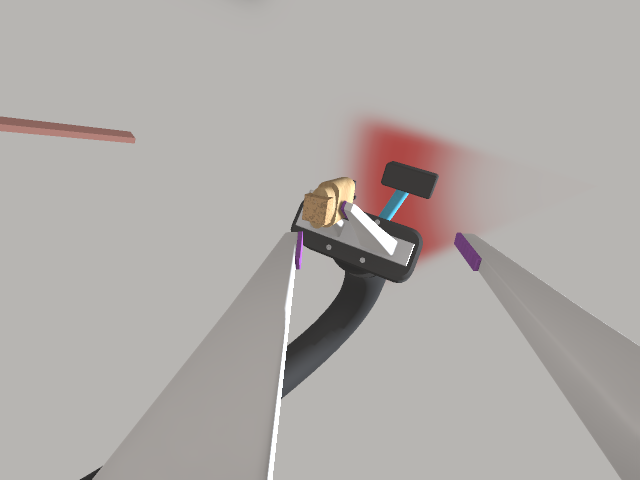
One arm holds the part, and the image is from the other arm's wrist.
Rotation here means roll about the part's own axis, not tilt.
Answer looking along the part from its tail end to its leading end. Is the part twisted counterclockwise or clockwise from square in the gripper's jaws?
Clockwise
